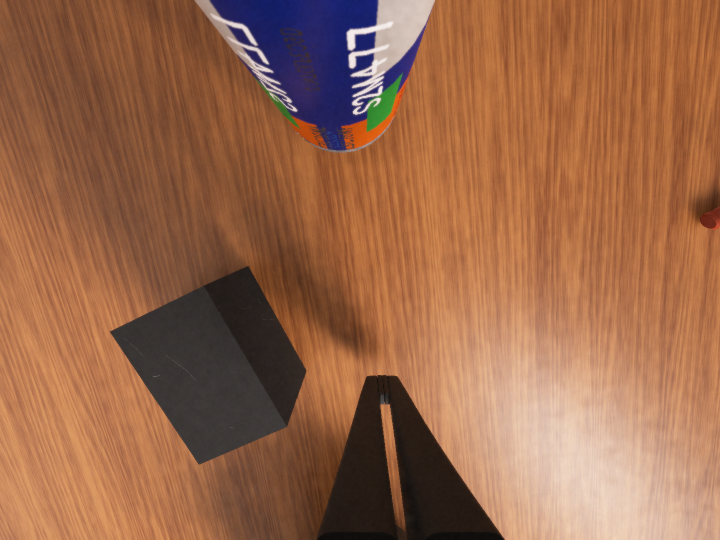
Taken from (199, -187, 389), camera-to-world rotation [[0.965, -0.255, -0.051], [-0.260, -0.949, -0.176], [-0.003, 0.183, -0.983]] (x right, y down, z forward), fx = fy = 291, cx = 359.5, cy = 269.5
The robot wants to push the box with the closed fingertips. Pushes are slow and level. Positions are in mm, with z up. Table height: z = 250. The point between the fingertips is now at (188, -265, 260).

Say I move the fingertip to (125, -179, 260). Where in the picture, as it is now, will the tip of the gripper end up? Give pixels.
(197, 243)

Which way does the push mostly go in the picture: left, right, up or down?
left

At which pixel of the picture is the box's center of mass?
(226, 354)

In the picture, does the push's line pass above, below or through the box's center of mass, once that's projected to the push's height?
Above it

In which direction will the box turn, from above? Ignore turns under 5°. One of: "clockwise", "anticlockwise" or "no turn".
anticlockwise
